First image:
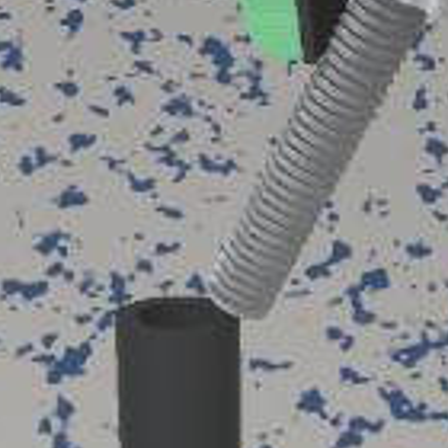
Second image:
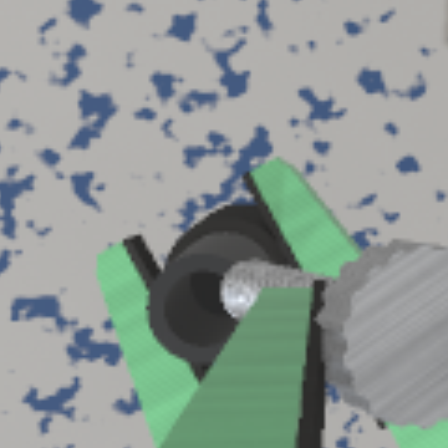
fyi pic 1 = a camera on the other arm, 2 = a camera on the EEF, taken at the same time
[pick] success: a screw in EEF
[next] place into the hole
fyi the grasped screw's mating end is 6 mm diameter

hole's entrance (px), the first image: (177, 314)
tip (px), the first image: (236, 299)
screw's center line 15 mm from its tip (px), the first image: (314, 149)
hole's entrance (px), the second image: (202, 308)
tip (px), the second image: (248, 290)
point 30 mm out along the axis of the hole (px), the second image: (160, 359)
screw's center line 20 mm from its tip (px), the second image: (340, 314)
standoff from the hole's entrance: 1 mm
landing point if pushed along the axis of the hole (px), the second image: (250, 288)
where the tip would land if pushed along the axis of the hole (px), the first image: (236, 315)

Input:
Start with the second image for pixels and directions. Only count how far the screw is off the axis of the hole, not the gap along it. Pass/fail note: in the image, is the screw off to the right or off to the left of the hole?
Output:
Off to the right

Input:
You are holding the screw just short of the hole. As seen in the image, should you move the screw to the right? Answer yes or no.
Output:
No

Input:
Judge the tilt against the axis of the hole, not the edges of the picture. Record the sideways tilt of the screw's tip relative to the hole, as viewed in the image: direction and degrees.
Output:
Left, 27°

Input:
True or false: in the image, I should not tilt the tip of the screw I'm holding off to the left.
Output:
True

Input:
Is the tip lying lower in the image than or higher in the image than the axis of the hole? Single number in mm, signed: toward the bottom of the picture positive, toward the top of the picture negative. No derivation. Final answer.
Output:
-2

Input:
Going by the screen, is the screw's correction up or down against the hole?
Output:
The correction is down on the screen.

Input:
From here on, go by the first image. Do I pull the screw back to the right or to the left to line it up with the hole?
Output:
left

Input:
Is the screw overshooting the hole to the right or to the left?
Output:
right
